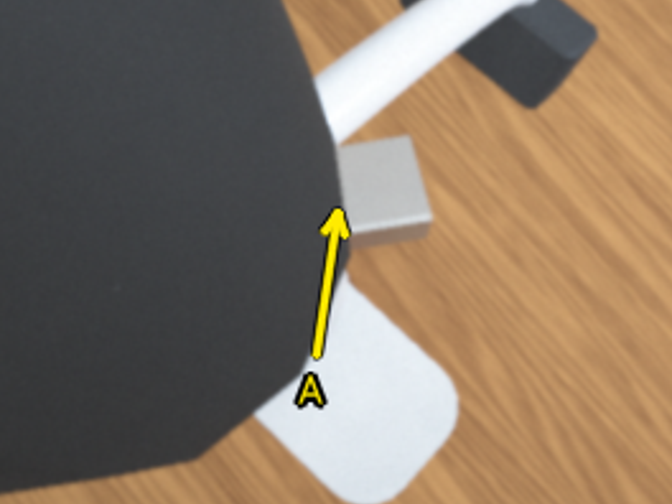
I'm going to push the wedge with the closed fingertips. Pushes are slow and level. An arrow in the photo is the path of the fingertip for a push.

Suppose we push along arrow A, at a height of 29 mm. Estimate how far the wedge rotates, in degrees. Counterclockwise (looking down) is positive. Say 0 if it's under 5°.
-40
